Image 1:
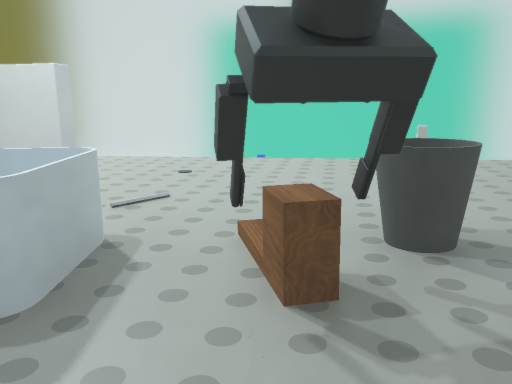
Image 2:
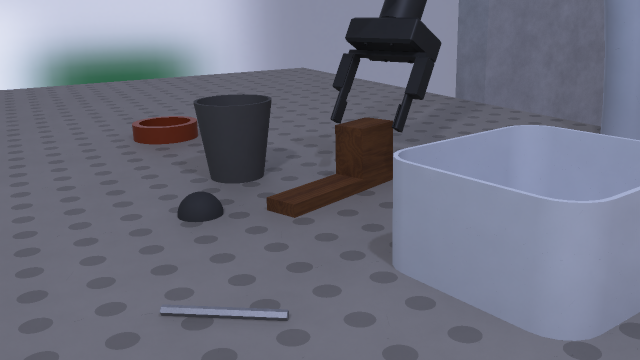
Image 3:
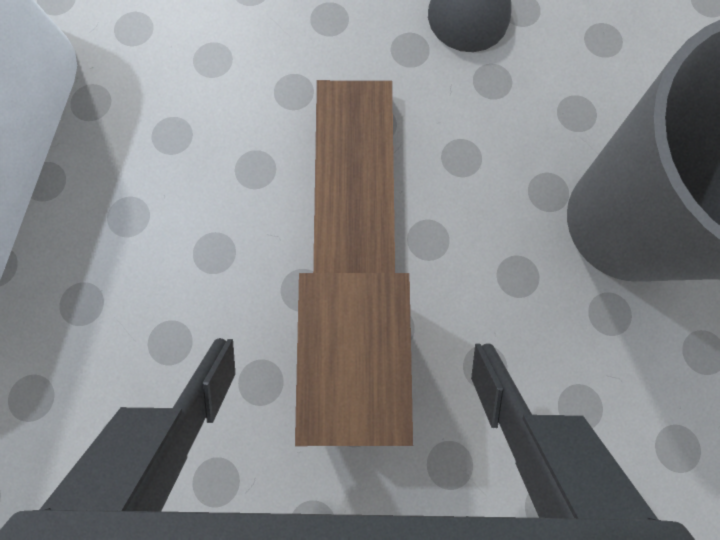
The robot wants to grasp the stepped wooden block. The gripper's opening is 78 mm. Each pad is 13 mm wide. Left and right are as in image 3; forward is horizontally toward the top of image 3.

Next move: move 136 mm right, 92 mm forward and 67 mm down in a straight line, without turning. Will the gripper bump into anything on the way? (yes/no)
yes
